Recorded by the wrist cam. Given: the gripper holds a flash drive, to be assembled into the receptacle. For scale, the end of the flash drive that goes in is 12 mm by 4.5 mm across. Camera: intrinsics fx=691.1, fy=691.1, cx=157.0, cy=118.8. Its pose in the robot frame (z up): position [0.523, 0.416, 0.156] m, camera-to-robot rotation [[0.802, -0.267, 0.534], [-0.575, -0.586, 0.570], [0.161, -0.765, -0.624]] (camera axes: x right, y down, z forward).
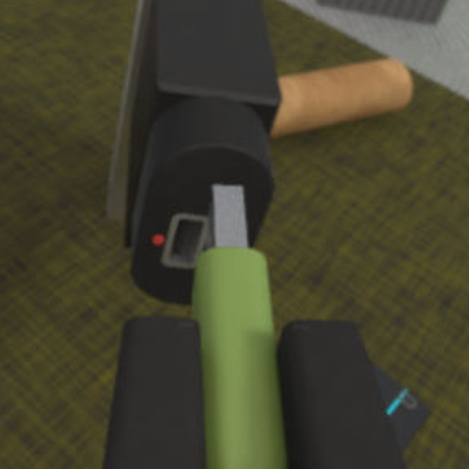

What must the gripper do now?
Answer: Swing the flash drive's rear end 5° to the near side, pivoting on its tip. Roll it 8° clockwise, as seen from its rear end. Shift the flash drive 0.0067 m left and 0.0193 m to the far side. Then guide it straight in.
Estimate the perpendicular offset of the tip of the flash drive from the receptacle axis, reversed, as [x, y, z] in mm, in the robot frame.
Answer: [-1.5, 1.1, -20.3]
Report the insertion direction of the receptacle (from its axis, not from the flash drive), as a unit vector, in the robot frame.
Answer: [0.59, 0.81, 0.00]
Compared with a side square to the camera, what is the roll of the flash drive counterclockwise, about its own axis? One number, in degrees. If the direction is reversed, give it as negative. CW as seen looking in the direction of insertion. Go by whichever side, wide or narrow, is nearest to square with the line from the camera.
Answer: -8
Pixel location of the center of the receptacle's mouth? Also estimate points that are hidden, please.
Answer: (185, 242)
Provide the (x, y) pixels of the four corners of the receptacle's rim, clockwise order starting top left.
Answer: (179, 218), (205, 221), (191, 264), (167, 261)
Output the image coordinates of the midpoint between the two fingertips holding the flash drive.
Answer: (234, 367)
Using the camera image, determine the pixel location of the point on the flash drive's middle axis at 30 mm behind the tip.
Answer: (235, 402)
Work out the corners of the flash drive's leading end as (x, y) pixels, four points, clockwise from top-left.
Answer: (212, 183), (242, 185), (234, 234), (206, 233)
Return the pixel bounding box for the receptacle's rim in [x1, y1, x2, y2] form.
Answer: [167, 218, 205, 264]
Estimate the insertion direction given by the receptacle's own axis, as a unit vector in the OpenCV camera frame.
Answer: [0.00, -0.63, 0.78]
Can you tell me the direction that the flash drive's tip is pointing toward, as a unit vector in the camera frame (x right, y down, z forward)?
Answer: [0.02, -0.69, 0.72]
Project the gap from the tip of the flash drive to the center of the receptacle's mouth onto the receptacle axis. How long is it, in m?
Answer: 0.0106 m
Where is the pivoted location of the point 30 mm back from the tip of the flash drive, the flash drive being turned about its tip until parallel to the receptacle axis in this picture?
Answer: (241, 393)
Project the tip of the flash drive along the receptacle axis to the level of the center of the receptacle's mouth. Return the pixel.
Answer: (219, 163)
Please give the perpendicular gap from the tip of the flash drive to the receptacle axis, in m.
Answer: 0.0204 m
